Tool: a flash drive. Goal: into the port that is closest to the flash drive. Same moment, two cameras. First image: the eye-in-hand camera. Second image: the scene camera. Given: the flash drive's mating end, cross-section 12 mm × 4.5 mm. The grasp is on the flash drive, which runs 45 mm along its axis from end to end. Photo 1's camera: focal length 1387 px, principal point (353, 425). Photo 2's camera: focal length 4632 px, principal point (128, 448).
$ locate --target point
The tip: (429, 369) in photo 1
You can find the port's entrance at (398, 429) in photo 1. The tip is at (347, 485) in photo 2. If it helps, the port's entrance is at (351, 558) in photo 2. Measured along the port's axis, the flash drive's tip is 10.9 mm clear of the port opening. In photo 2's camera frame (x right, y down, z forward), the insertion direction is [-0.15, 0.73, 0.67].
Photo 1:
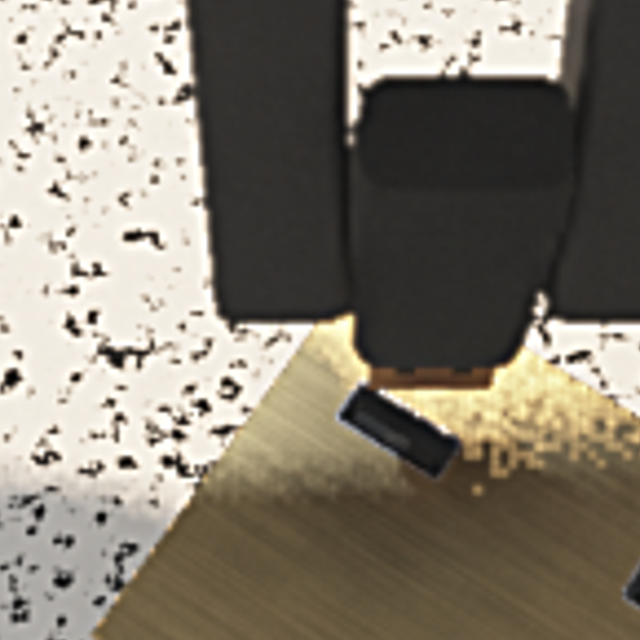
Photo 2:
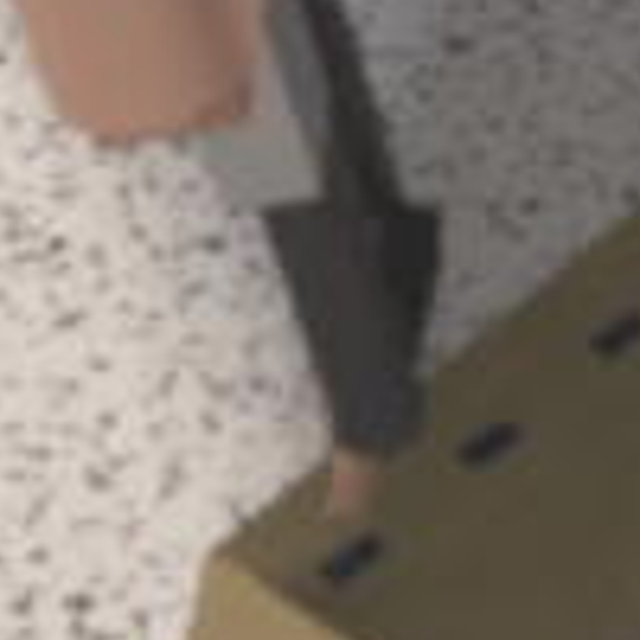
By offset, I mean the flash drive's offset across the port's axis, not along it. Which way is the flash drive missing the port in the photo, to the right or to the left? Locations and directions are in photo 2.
It's missing it to the left.
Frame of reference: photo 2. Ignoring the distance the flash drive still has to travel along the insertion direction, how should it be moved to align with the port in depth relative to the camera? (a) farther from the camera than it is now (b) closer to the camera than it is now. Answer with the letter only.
b
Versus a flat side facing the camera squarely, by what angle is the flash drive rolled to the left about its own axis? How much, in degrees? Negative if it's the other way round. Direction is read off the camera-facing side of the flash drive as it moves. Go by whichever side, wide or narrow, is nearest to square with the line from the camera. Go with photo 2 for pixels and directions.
-6.8
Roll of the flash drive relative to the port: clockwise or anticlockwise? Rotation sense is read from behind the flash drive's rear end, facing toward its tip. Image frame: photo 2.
Anticlockwise
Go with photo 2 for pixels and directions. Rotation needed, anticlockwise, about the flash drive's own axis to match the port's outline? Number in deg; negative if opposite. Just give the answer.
-33.4
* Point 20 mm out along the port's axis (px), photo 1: (405, 361)
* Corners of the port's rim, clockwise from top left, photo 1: (362, 381), (461, 442), (436, 479), (336, 417)
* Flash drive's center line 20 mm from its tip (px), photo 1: (442, 286)
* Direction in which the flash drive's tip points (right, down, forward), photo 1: [0.00, 0.31, 0.95]
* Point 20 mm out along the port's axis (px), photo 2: (377, 454)
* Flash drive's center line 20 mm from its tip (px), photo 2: (374, 378)
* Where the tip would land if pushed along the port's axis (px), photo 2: (333, 542)
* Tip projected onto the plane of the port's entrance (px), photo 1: (424, 406)
